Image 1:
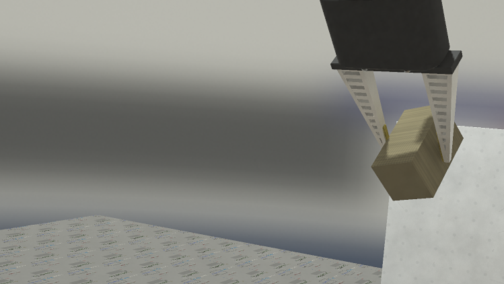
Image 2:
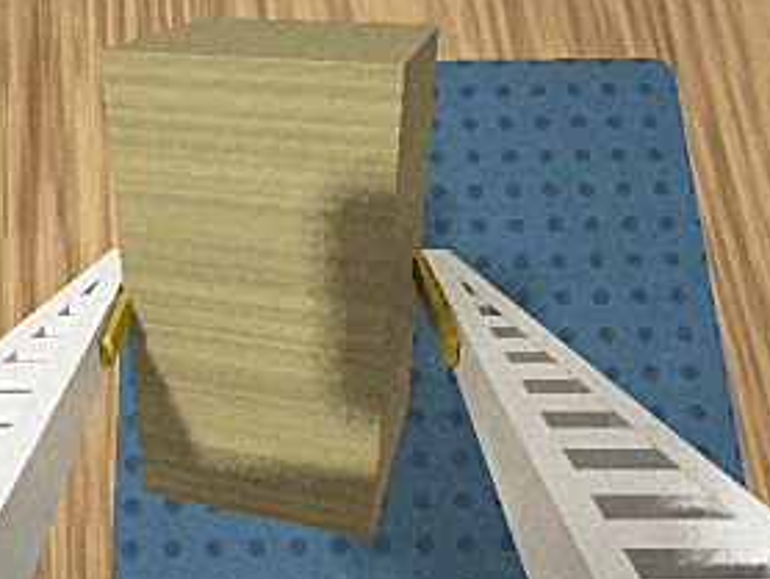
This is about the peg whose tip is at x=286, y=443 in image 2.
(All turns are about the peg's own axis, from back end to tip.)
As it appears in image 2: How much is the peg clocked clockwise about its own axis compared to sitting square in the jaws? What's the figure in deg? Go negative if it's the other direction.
+17
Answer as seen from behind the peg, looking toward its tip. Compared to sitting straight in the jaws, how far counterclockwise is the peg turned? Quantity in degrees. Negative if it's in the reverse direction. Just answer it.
-17
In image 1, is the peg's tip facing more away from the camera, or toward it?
toward
